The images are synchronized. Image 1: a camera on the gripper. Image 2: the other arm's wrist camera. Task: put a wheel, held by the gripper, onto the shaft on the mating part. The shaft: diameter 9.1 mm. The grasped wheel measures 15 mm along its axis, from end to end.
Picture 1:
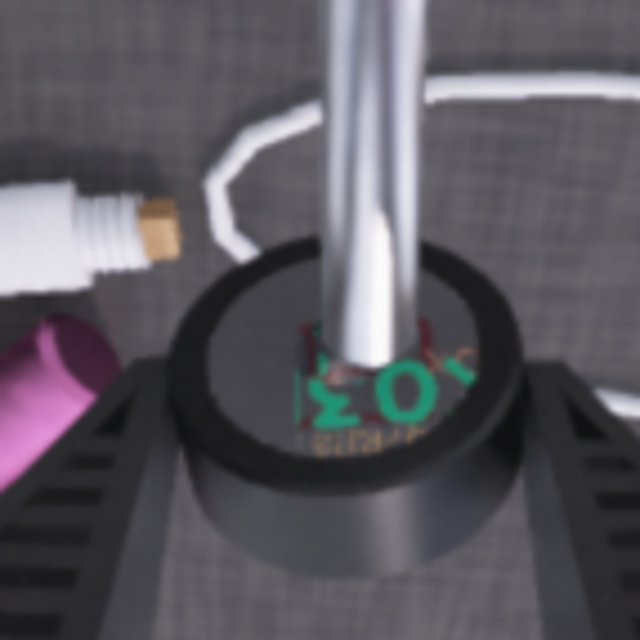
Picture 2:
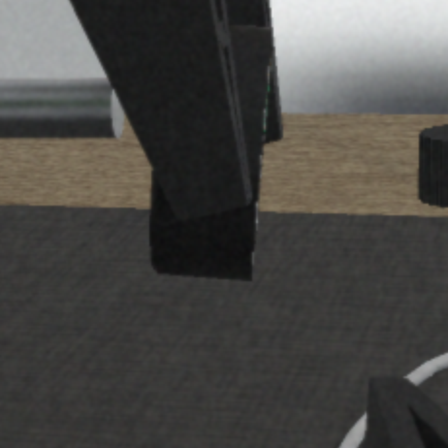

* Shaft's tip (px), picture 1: (368, 332)
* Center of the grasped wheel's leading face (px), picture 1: (342, 349)
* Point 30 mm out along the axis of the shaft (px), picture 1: (365, 537)
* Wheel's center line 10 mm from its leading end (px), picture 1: (350, 411)
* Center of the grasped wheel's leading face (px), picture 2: (162, 148)
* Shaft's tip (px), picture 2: (118, 108)
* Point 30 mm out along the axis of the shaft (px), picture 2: (317, 107)
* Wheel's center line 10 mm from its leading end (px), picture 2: (229, 153)
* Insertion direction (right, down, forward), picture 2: [-0.98, -0.03, 0.18]
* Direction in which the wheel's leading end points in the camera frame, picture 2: [-0.99, -0.08, 0.06]
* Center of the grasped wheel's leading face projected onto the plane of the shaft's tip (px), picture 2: (116, 148)
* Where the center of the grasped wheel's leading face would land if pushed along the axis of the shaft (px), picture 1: (342, 296)
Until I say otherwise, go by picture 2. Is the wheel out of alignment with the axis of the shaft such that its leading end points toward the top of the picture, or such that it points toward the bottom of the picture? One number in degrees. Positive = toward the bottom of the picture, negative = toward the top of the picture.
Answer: -4
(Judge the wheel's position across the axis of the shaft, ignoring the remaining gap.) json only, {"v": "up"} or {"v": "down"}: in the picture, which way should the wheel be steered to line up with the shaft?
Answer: {"v": "up"}
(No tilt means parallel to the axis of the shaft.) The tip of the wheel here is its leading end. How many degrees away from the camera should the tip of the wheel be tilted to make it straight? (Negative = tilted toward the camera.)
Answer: 6°
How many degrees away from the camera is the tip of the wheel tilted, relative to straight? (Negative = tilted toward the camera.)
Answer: -6°
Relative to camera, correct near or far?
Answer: Far
